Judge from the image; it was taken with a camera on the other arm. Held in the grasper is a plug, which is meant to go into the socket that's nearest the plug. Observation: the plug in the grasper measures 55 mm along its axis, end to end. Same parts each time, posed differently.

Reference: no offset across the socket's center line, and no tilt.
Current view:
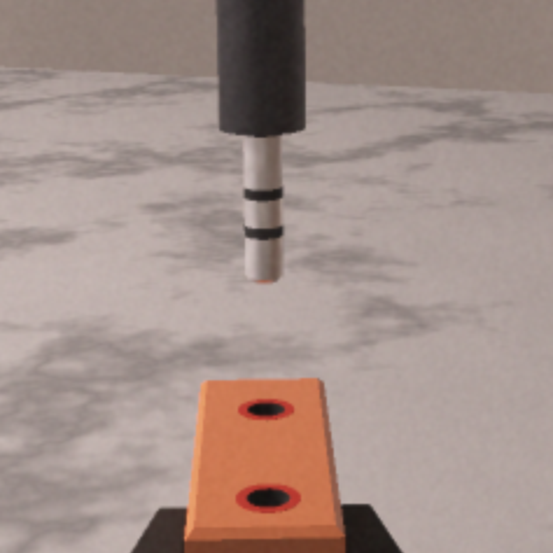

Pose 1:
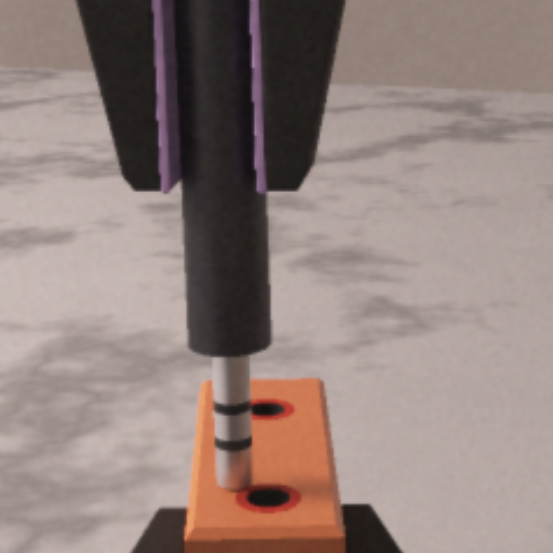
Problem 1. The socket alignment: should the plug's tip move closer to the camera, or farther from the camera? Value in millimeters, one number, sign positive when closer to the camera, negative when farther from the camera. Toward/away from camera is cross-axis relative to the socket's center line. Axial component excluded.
2

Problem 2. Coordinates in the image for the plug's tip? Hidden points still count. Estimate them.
(235, 486)

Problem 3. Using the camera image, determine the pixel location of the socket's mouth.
(268, 498)

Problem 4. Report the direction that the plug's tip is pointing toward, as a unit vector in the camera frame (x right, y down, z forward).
[0.03, 0.99, 0.13]

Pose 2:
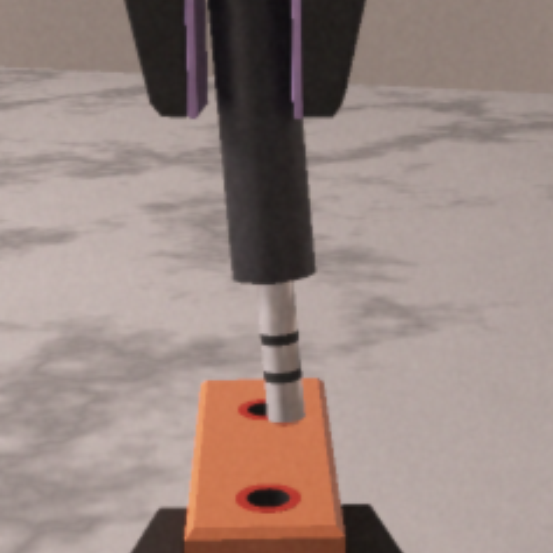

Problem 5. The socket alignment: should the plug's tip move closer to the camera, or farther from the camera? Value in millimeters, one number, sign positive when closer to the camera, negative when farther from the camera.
2

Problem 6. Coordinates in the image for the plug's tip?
(287, 422)

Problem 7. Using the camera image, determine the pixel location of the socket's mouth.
(268, 498)

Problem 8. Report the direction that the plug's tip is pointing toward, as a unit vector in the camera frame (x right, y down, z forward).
[0.09, 0.99, 0.06]

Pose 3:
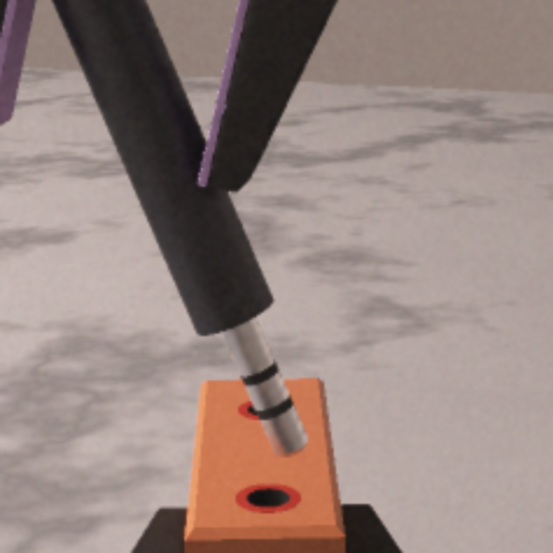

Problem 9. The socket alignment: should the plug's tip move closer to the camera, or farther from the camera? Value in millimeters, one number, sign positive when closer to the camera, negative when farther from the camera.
2

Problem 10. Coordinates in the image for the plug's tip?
(293, 450)

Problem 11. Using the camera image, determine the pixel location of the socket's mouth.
(268, 498)

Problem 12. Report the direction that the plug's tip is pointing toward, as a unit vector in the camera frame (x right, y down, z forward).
[0.39, 0.92, 0.10]

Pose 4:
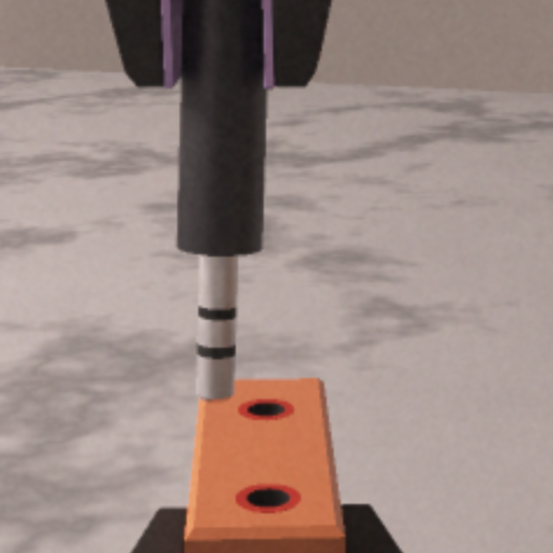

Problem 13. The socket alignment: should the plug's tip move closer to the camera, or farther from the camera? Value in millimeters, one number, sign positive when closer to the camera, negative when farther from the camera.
0

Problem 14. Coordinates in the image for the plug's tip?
(215, 398)

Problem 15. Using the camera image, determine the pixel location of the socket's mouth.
(268, 498)

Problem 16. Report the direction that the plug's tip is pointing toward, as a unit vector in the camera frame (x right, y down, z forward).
[-0.03, 1.00, 0.07]

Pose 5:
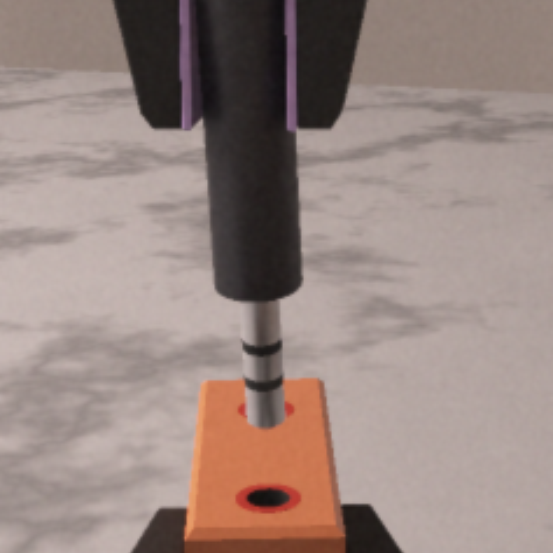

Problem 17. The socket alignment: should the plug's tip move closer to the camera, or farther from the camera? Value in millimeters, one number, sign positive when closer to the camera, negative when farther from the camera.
-1

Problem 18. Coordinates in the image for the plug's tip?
(266, 422)

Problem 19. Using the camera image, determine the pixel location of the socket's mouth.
(268, 498)

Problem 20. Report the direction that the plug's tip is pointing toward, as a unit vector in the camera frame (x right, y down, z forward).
[0.05, 0.96, 0.29]

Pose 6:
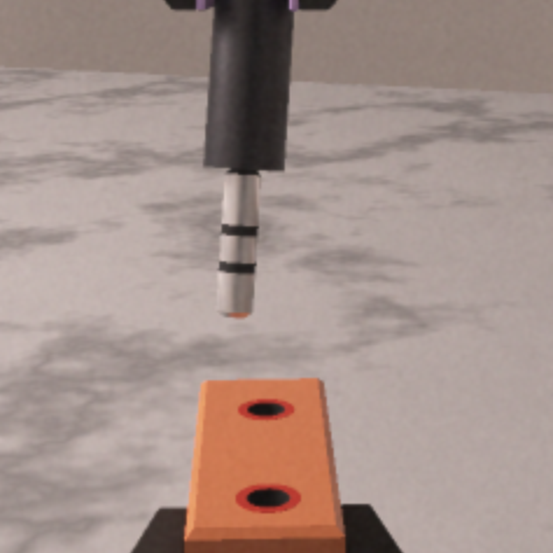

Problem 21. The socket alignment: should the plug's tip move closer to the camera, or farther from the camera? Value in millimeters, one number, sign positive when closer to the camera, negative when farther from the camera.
6

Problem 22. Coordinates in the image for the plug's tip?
(234, 316)

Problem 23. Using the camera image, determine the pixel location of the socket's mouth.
(268, 498)

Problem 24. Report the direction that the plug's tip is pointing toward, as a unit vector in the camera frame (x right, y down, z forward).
[-0.06, 1.00, -0.06]

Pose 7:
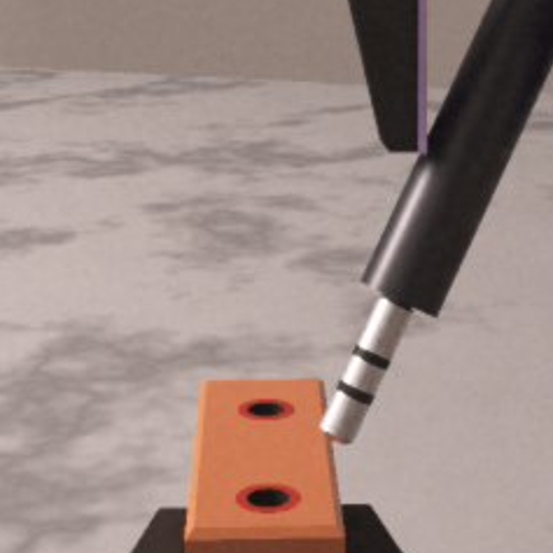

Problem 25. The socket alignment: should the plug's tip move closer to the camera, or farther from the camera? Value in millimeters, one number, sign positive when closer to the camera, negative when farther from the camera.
0

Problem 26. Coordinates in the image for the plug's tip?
(333, 438)

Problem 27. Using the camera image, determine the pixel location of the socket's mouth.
(268, 498)

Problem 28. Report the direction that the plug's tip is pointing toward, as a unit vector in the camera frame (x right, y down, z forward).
[-0.43, 0.90, -0.08]
